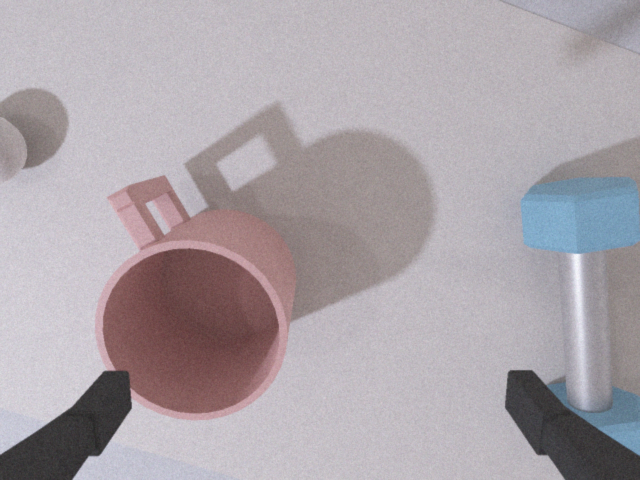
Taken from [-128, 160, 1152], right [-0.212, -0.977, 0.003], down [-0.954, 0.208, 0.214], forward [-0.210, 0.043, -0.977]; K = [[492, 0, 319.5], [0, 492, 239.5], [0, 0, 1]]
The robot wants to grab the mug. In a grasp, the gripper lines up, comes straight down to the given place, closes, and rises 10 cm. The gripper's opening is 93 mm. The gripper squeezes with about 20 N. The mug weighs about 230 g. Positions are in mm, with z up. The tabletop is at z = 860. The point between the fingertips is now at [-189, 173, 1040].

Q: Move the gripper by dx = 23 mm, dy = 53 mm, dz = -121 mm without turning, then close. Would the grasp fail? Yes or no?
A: No

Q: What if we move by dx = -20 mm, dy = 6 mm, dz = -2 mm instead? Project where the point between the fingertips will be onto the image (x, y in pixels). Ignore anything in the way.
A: [311, 459]

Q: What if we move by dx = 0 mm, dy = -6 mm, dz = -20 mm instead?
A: [338, 350]

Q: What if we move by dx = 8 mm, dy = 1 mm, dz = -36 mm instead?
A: [309, 308]

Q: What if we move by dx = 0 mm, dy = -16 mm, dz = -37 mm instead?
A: [366, 321]
